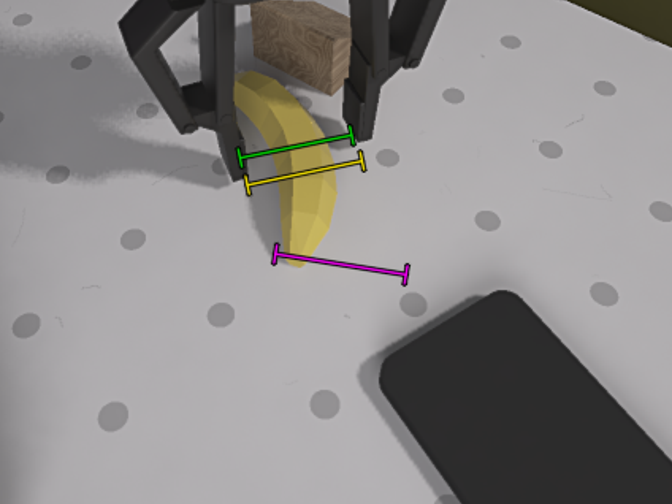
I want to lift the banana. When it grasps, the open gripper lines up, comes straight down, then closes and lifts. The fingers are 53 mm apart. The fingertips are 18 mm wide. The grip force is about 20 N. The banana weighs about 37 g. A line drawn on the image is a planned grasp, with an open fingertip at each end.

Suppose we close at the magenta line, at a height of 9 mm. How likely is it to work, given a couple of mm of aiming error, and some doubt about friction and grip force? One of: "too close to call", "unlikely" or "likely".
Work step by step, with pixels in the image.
Open fingertips: (275, 253) and (405, 274)
Way in: clear.
The fingers overlap it by 4 mm from their tips.
They only catch its edge, so the first finger pushes it aside.
Answer: unlikely
